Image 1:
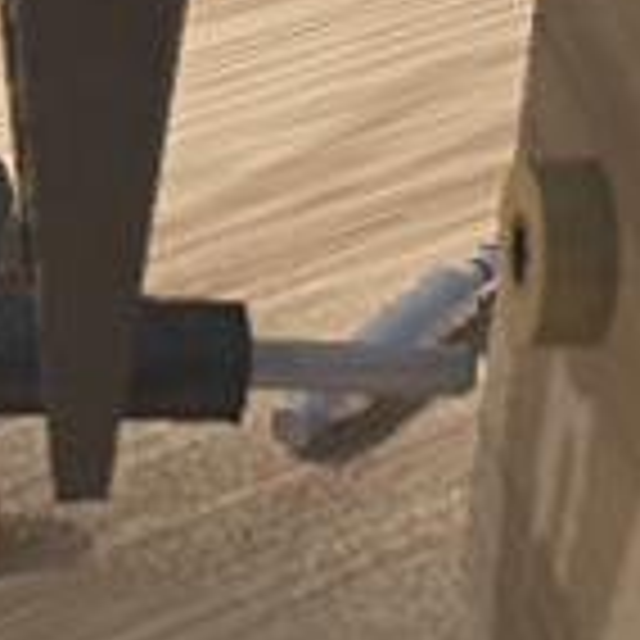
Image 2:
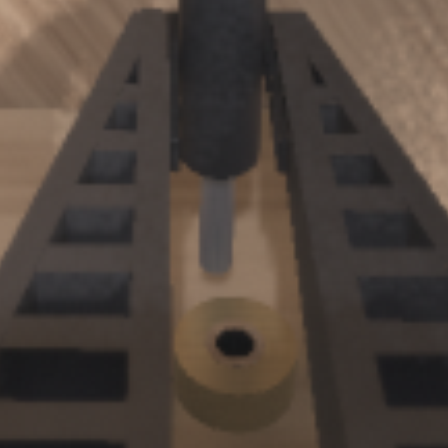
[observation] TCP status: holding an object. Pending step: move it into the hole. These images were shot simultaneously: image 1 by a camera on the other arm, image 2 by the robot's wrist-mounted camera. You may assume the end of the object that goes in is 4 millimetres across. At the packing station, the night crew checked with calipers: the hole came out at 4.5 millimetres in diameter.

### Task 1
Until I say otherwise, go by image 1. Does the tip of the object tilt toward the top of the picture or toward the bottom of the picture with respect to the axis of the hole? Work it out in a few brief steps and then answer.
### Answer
Tip at (472, 372)
30 mm back along its center line: (81, 356)
If it were straight, that would be at (79, 378)
The difference has a component of 22.5 px toward the top of the picture
At about 13.45 px/mm, that's 22.5 / 13.45 = 1.7 mm
Its rear end leans asin(1.7 / 30) = 3° that way, so its tip points toward the bottom of the picture
Answer: Down
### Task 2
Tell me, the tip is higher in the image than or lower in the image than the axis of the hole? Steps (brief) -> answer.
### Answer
Tip at (472, 372), hole at (519, 254)
Gap along the axis ≈ 3.0 mm
Pushed straight in, it lands at (510, 371)
Its miss has a component of 116.4 px toward the bottom of the picture
Scale that way ≈ 13.35 px/mm
Offset = 116.4 / 13.35 = 8.7 mm
Answer: Lower
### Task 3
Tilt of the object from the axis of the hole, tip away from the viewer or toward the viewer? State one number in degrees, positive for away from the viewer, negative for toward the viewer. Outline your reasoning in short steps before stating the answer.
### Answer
If it were straight, the object would be seen about 76° from end-on
It's seen about 74° from end-on
Its rear end leans 76 - 74 = 2° toward the viewer, so its tip points away from the viewer
Answer: 2
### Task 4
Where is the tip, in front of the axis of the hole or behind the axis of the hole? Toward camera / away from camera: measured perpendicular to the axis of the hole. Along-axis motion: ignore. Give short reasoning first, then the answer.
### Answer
Image 1: tip at (472, 372), hole at (519, 254)
Image 2: tip at (215, 264), hole at (235, 343)
Let g be the gap along the axis, d the offset away from image 1's camera, and s the offset downward in image 1
s ≈ 8.7 mm
In image 1 it looks 3.5 mm out along the axis: 0.97 g + 0.25 d - 0.01 s = 3.5
In image 2 it looks -2.7 mm across the axis (right is positive): 0.82 d - 0.57 s = -2.7
Solving: g = 3.0 mm, d = 2.8 mm
Answer: Behind
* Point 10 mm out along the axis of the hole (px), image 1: (387, 256)
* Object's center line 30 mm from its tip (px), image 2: (221, 64)
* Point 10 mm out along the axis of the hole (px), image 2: (237, 275)
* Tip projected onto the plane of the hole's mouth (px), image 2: (215, 283)
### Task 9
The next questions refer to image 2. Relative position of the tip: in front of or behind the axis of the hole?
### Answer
Behind
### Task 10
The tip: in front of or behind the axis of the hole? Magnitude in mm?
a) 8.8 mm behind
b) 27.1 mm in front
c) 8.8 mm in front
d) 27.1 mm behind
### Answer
a
